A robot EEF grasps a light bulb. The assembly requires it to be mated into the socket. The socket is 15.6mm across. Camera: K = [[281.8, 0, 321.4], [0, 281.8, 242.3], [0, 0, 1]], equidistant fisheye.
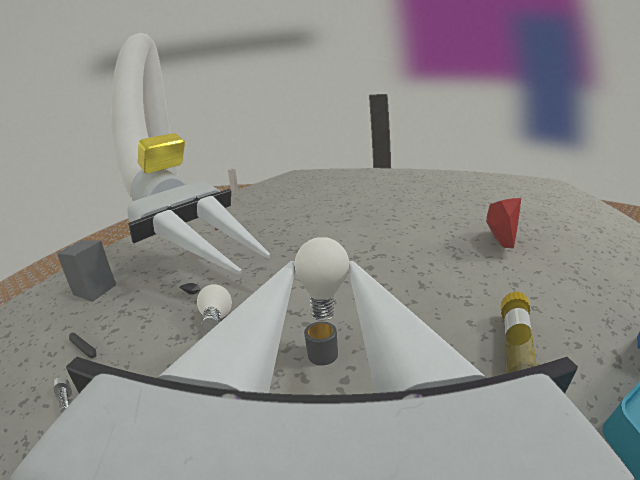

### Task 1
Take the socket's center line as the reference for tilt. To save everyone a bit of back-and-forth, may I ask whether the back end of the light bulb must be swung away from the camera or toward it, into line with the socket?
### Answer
Toward
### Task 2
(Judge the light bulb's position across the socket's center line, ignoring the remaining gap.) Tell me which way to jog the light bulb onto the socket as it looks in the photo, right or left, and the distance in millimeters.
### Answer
Left, 1.9 millimeters
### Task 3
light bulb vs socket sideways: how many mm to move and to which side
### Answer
1.9 mm, left
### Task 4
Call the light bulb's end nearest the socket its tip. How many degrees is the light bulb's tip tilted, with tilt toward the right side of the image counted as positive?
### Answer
-5°
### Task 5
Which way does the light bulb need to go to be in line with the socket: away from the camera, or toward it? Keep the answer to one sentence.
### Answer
It needs to go away from the camera.
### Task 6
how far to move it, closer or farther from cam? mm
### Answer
farther, 3.9 mm
